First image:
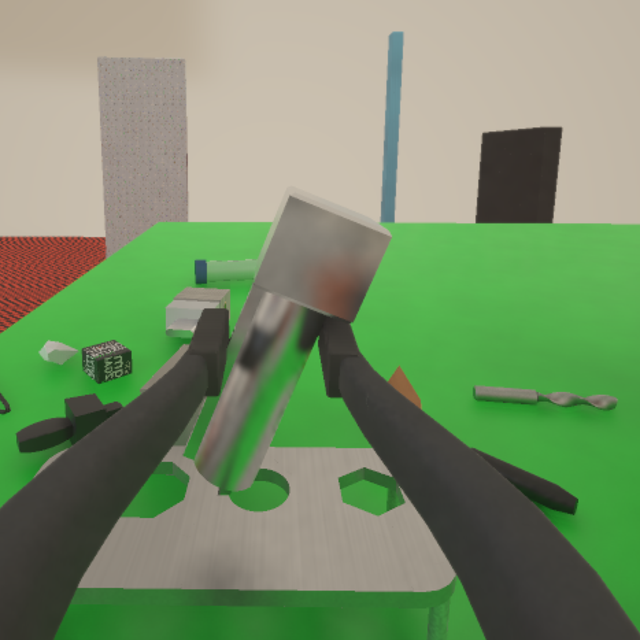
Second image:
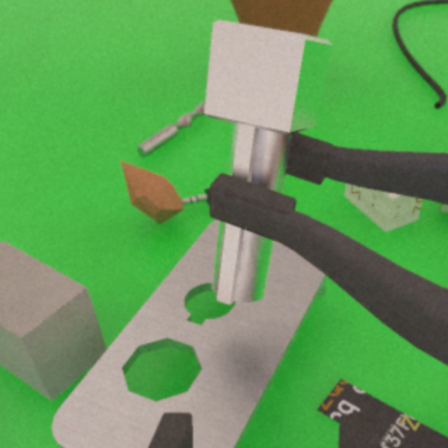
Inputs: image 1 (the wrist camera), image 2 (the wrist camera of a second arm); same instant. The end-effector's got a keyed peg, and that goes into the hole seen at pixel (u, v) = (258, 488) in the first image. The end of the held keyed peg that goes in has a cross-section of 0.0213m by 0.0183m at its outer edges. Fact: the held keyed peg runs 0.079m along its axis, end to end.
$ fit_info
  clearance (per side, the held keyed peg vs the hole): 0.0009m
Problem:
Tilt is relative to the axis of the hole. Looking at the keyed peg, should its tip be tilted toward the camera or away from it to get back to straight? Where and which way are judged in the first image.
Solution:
toward
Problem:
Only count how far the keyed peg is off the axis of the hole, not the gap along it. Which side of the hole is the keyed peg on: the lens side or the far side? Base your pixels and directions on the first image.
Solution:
the lens side
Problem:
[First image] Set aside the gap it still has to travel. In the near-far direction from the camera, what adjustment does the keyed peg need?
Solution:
Move it farther from the camera.
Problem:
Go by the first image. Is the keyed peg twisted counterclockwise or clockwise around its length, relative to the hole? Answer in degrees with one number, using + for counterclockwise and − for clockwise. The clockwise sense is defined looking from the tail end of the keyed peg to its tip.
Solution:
0
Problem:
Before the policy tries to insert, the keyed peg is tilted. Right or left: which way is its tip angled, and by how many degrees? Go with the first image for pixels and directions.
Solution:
Left, 21 degrees
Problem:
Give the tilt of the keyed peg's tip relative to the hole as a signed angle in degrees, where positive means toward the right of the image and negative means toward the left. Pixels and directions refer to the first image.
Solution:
-21°
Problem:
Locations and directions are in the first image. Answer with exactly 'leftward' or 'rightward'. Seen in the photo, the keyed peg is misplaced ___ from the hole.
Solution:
leftward
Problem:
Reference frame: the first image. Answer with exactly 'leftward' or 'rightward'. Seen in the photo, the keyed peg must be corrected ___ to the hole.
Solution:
rightward
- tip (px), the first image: [224, 465]
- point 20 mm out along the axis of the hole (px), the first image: [259, 431]
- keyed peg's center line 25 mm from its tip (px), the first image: [257, 388]
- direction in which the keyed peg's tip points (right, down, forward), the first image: [-0.38, 0.91, 0.15]
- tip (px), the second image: [238, 290]
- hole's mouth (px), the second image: [209, 300]
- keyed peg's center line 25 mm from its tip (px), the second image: [248, 219]
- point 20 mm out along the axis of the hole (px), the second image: [206, 261]
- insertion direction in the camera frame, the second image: [-0.01, 0.68, 0.74]
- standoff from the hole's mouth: 20.4 mm
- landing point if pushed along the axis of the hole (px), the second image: [240, 329]
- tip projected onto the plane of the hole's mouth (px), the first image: [225, 530]
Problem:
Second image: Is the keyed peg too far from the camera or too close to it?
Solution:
Too close to the camera, by 16.3 mm.
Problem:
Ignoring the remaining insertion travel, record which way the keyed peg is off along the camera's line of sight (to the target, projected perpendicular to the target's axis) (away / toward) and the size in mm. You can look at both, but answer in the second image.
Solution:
Toward, 16.3 mm
